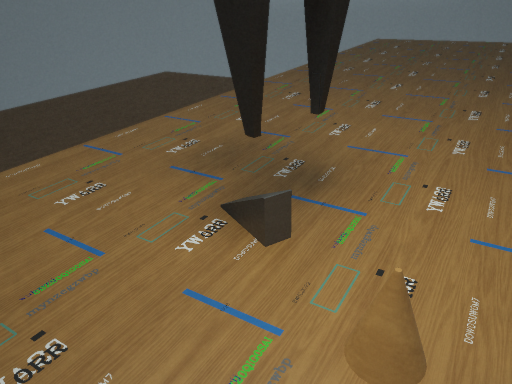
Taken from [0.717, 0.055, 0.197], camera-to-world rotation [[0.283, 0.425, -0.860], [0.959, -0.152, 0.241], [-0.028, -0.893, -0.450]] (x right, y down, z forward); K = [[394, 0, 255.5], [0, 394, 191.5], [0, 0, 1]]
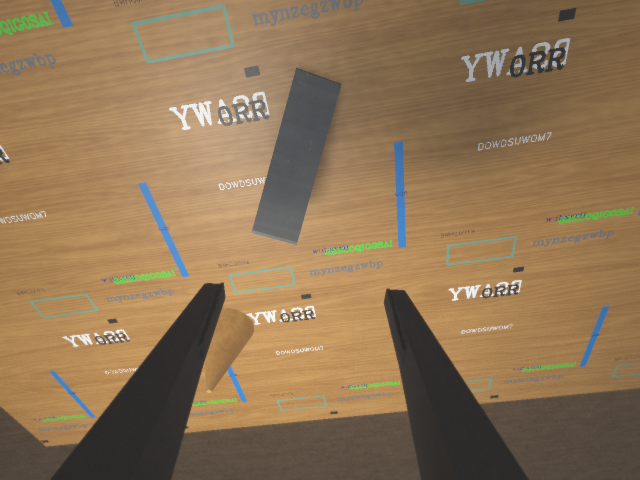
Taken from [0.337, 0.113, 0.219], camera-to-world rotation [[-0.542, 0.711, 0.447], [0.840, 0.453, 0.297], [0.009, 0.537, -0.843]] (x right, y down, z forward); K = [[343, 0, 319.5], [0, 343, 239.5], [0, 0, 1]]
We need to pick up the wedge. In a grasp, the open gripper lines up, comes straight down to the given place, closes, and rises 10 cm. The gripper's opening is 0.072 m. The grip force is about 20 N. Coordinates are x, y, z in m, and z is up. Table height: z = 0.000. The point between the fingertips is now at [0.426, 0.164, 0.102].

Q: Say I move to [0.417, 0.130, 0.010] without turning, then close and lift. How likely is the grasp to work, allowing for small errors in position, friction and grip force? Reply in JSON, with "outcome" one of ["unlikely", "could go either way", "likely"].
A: {"outcome": "likely"}

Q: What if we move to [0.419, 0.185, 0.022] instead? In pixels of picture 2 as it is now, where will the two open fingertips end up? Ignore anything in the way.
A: [286, 214] and [396, 219]

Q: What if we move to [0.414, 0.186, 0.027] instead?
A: [290, 213] and [403, 218]

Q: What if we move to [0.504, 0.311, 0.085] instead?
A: [373, 428] and [472, 430]

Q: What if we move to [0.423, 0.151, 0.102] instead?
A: [200, 273] and [366, 279]

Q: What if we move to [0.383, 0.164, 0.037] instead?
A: [284, 161] and [413, 167]

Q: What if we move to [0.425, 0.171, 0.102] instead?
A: [240, 293] and [398, 299]

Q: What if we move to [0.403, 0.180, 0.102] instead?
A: [281, 270] and [446, 276]

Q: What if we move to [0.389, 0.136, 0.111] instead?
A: [189, 206] and [393, 215]
